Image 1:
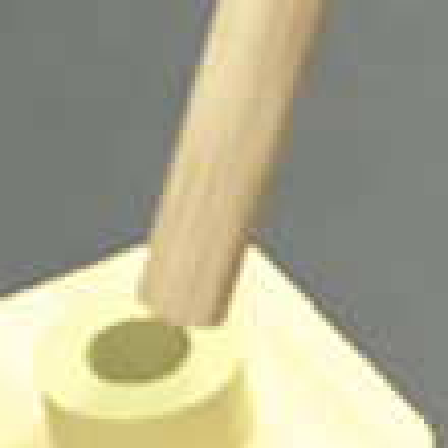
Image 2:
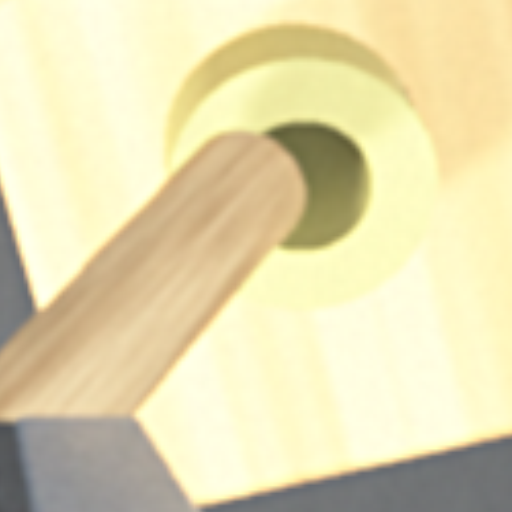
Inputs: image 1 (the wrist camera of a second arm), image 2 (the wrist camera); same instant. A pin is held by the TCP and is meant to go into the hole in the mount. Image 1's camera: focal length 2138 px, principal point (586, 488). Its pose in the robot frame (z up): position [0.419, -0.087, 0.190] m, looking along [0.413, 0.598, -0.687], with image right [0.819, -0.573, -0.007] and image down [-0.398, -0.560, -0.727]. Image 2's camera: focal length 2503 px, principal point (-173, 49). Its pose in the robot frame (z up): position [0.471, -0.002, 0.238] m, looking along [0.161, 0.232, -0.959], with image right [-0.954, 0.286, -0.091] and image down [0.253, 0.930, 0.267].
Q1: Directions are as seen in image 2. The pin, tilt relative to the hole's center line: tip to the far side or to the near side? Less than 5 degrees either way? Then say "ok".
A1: ok

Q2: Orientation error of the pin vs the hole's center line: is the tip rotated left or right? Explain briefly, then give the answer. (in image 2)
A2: Tip at (246, 186)
30 mm back along its center line: (63, 387)
If it were straight, that would be at (282, 352)
The difference has a component of 223.4 px left
At about 17.13 px/mm, that's 223.4 / 17.13 = 13.0 mm
Its back end leans asin(13.0 / 30) = 26° that way, so its tip points right
Answer: Right

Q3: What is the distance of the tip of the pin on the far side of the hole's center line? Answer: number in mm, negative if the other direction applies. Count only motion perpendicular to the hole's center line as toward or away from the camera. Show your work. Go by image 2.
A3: Image 2: tip at (246, 186), hole at (302, 186)
Image 1: tip at (181, 305), hole at (138, 349)
Let g be the gap along the axis, d the offset away from image 2's camera, and s the offset to the right in image 2
s ≈ -3.7 mm
In image 2 it looks -1.0 mm out along the axis: 0.33 g + 0.94 d + 0.03 s = -1.0
In image 1 it looks 3.2 mm out along the axis: 0.78 g + 0.59 d - 0.2 s = 3.2
Solving: g = 5.3 mm, d = -2.8 mm
Answer: -2.8
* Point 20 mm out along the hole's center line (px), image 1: (102, 165)
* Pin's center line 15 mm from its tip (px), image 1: (228, 152)
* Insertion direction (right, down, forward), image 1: [0.01, 0.73, 0.69]
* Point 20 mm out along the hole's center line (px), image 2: (330, 287)
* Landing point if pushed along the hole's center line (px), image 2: (241, 162)
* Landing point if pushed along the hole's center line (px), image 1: (189, 351)

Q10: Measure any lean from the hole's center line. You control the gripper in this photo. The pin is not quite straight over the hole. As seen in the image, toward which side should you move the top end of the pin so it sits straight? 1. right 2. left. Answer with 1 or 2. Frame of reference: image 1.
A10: 2

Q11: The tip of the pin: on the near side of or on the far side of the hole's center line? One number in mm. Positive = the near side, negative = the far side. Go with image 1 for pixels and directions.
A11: 1.4
